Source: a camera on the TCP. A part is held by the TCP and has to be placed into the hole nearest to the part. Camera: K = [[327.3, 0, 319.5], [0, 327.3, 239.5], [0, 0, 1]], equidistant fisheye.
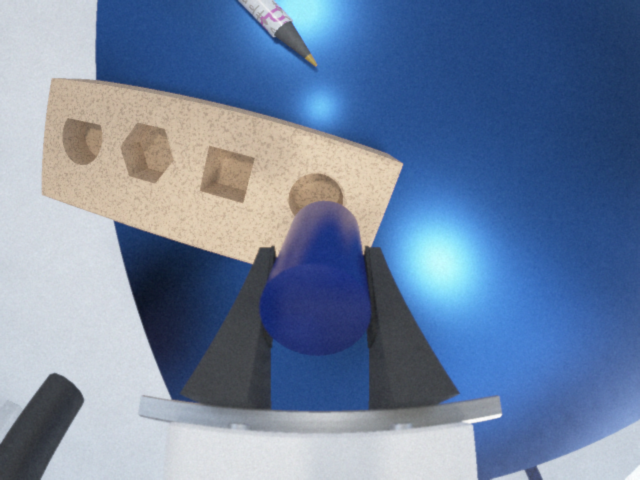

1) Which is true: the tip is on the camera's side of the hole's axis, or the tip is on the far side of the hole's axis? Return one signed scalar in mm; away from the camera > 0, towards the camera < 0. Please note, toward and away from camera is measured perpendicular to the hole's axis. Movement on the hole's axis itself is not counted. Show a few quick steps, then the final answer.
Tip at (324, 234), hole at (315, 200)
Gap along the axis ≈ 39.3 mm
Pushed straight in, it lands at (323, 205)
Its miss has a component of 4.6 px away from the camera
Scale that way ≈ 1.96 px/mm
Offset = 4.6 / 1.96 = 2.3 mm
Answer: 2.3
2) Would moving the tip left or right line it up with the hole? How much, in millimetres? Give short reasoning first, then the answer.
Tip at (324, 234), hole at (315, 200)
Gap along the axis ≈ 39.3 mm
Pushed straight in, it lands at (323, 205)
Its miss has a component of 7.9 px right
Scale that way ≈ 2.04 px/mm
Offset = 7.9 / 2.04 = 3.9 mm
Answer: 3.9 mm left
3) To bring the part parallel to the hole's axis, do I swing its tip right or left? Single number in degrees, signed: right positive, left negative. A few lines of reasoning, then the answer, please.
Tip at (324, 234)
50 mm back along its center line: (315, 308)
If it were straight, that would be at (327, 309)
The difference has a component of 12.7 px left
At about 4.15 px/mm, that's 12.7 / 4.15 = 3.1 mm
Its back end leans asin(3.1 / 50) = 4° that way, so its tip points right
Answer: -4
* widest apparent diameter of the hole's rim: 55 px
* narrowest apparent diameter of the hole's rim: 53 px
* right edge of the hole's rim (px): (343, 200)
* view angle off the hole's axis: 15°
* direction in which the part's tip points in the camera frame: [0.06, -0.37, 0.93]
